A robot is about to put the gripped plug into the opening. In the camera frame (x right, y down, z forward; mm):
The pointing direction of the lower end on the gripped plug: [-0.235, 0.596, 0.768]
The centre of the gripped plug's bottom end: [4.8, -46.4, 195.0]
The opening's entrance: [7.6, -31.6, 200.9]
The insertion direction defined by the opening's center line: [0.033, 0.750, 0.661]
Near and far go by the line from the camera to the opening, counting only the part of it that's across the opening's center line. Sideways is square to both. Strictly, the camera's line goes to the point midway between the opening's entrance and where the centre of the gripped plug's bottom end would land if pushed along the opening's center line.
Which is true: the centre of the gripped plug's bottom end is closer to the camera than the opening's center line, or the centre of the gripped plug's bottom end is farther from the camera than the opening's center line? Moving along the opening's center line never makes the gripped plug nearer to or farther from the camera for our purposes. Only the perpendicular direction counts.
Farther
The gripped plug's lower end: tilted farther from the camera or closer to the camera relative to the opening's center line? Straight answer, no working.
Farther
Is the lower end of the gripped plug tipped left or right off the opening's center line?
Left
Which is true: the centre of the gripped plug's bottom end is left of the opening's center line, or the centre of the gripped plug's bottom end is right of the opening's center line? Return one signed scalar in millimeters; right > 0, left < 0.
-2.4
